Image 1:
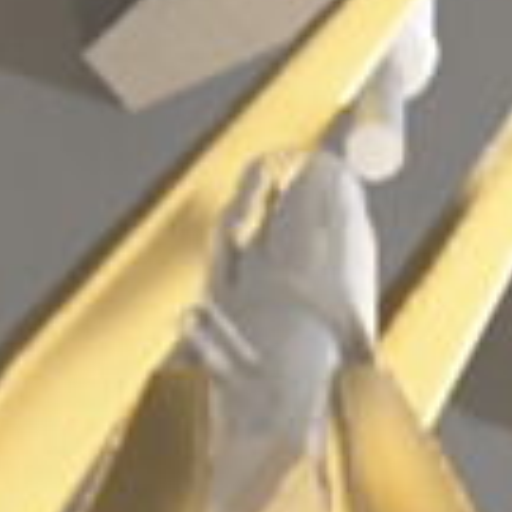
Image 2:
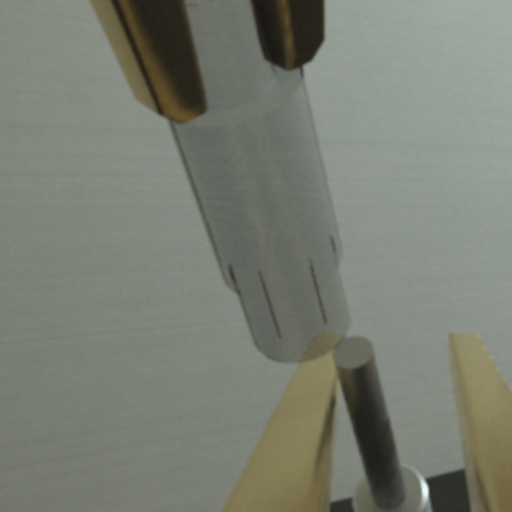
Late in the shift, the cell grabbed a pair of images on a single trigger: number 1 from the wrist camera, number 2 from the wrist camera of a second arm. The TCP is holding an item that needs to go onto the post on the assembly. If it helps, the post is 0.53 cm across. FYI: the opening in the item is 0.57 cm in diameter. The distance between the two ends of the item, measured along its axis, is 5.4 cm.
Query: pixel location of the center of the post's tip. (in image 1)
(374, 151)

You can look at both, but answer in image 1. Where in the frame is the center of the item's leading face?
(296, 207)

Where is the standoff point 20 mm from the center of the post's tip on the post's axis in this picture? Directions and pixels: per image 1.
(370, 227)

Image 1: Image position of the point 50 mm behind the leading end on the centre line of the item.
(267, 470)

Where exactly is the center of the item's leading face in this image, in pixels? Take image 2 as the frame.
(301, 325)

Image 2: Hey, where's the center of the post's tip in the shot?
(352, 351)

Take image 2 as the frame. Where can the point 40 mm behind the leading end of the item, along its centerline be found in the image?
(213, 16)

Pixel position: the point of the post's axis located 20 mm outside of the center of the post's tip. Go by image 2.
(323, 238)

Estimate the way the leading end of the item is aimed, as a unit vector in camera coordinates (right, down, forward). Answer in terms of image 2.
[0.14, 0.76, 0.64]

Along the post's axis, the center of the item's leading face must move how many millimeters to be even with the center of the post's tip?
11.7 mm

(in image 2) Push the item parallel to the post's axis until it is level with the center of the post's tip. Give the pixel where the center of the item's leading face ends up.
(321, 388)

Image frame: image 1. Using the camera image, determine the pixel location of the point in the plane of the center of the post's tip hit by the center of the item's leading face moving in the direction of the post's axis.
(303, 165)

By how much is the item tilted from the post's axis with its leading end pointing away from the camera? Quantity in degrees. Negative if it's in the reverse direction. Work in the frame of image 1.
1

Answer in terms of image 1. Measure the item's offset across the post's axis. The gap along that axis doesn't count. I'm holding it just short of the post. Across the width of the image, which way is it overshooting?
To the left.

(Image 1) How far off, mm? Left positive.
6.3 mm

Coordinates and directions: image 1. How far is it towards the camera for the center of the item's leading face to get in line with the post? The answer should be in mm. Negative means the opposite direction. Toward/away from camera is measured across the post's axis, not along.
2.0

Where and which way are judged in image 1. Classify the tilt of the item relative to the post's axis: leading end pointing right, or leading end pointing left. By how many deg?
Left, 1°

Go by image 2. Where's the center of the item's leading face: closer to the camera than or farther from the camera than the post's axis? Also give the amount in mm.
Closer, 4.2 mm

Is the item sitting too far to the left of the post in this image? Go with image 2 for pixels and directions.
Yes

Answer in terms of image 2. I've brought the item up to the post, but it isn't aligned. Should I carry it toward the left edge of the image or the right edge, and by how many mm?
The right edge, 5.0 mm

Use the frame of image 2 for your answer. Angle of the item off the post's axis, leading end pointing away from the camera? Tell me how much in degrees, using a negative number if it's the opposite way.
-1

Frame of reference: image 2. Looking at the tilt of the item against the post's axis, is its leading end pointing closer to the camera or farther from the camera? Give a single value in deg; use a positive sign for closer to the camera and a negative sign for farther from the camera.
1
